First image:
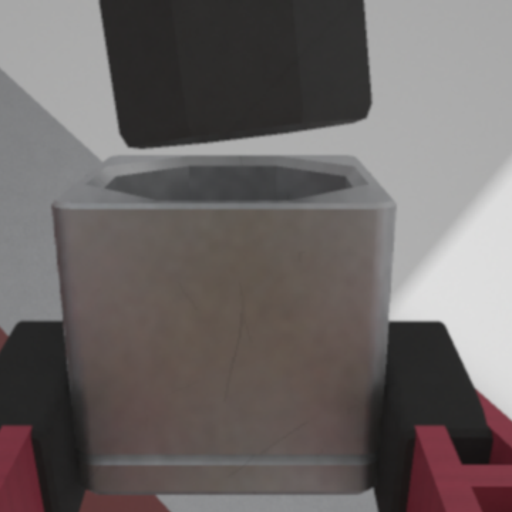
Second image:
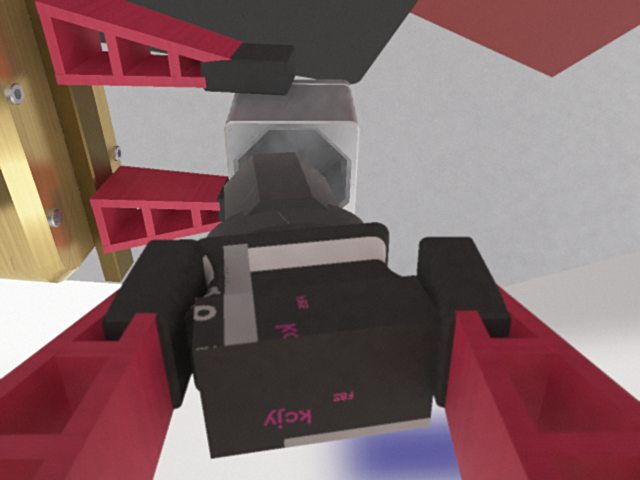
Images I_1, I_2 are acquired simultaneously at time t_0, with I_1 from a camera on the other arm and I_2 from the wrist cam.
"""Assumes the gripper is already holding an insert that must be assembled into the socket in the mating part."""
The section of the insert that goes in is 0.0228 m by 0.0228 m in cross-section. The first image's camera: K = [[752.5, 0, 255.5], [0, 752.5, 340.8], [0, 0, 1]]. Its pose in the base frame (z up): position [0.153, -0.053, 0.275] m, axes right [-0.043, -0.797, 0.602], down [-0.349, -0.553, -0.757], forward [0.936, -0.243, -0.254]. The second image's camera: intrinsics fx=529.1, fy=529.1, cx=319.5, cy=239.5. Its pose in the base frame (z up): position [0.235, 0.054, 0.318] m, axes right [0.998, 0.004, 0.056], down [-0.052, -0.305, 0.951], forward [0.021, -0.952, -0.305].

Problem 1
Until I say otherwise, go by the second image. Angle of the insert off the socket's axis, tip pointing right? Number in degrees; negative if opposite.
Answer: -7.7
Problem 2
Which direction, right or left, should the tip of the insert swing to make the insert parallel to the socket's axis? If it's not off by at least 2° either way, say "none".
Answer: Right
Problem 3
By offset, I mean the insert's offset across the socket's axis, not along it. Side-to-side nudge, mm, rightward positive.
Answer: 3.7 mm
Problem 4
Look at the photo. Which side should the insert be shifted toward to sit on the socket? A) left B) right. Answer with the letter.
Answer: B
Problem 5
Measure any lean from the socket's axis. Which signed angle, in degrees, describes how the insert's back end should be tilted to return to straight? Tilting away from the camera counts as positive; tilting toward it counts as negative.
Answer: +7.5°
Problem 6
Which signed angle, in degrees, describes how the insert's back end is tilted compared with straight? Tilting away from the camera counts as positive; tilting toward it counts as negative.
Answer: -7.5°
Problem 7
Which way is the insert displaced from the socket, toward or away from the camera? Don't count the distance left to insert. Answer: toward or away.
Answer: away
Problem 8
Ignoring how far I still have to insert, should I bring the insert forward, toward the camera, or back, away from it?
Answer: I should bring it forward.
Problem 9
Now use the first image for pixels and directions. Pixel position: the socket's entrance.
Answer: [229, 174]
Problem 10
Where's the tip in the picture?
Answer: [247, 134]
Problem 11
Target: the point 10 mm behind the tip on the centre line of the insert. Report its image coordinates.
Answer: [234, 23]
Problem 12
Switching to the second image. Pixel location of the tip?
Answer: [276, 198]
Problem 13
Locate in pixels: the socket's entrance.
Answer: [292, 182]
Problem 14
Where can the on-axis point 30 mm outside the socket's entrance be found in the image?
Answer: [290, 259]
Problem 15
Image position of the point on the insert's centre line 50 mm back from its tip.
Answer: [308, 333]
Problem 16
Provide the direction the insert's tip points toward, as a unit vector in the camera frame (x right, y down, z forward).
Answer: [-0.17, -0.47, 0.87]
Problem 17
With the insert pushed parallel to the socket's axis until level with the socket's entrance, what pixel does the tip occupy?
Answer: [276, 189]
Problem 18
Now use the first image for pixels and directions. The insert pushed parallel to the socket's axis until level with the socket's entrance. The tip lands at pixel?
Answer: [247, 181]
